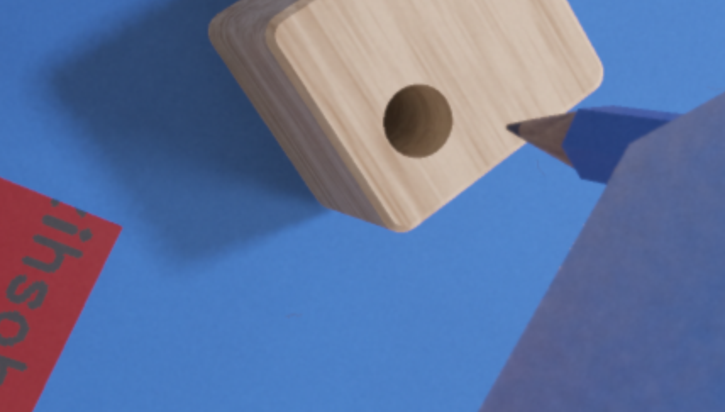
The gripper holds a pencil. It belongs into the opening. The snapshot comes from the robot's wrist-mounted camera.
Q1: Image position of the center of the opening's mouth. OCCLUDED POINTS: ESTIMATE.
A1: (418, 121)
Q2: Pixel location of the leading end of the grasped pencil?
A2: (508, 127)
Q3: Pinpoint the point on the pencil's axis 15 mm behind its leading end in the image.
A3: (571, 137)
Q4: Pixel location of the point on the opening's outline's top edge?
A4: (424, 84)
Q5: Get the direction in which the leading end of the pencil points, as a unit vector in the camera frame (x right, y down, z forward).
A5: [-0.55, -0.09, 0.83]
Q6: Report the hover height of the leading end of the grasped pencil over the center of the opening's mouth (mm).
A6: 45.0
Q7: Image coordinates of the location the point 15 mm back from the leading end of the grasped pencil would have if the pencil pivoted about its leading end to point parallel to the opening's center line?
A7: (571, 137)
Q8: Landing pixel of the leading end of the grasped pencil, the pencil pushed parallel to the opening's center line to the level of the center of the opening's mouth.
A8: (367, 104)
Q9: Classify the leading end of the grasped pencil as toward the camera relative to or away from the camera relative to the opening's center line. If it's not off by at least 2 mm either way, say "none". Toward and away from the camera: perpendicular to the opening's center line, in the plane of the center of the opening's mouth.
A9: Toward
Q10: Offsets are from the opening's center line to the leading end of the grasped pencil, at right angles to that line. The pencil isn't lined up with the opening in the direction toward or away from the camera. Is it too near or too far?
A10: Too near
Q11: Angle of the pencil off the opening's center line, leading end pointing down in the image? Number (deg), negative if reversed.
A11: 0
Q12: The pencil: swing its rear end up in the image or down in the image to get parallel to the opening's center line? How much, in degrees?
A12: 0°
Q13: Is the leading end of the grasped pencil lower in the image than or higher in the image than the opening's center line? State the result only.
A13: Higher
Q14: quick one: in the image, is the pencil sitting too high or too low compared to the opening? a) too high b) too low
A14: a
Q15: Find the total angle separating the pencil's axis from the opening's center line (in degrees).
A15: 0
